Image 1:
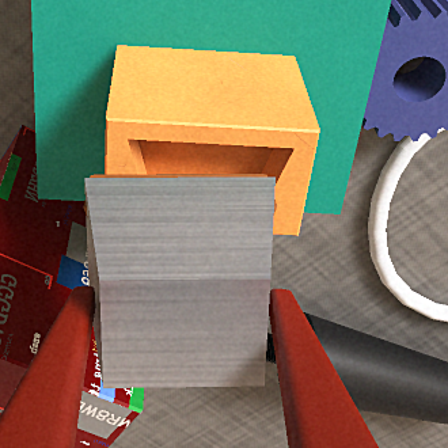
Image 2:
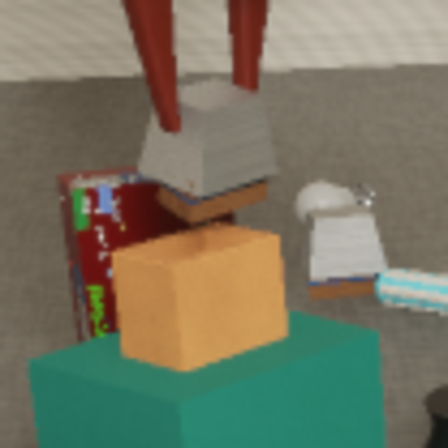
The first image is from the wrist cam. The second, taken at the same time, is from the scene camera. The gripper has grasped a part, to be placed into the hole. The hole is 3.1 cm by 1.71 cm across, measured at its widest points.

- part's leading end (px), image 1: [178, 214]
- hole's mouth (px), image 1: [207, 180]
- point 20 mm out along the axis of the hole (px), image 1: [212, 254]
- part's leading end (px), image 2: [207, 203]
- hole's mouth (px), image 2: [195, 243]
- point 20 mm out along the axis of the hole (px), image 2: [188, 173]
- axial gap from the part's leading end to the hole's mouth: 10.2 mm
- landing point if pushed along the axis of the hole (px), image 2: [211, 238]
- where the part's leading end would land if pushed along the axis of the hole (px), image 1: [177, 179]
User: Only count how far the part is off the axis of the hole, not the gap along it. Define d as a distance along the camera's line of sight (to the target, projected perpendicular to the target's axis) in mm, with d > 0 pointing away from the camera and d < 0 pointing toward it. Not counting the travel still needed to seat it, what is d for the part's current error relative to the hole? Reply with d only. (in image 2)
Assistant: 3.6
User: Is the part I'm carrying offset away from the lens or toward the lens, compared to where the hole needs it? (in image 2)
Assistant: It's offset away from the lens.
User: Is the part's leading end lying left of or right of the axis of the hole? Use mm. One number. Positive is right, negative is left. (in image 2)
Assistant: 4.3
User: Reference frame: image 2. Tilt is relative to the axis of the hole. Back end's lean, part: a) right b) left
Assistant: a
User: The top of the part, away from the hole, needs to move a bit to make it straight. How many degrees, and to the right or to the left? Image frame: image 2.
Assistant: 7° to the left
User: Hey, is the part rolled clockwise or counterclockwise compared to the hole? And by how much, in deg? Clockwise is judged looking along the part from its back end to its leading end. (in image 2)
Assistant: counterclockwise, 4°
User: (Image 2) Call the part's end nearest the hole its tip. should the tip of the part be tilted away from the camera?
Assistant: no
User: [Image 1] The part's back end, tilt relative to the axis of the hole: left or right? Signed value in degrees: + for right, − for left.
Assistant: 1
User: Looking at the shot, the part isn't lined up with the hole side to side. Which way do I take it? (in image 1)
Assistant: Right
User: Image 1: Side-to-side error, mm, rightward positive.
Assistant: -5.6 mm
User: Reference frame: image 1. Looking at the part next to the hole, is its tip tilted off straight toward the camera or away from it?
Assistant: Its tip is tilted off away from the camera.
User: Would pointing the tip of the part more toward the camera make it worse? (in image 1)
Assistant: No
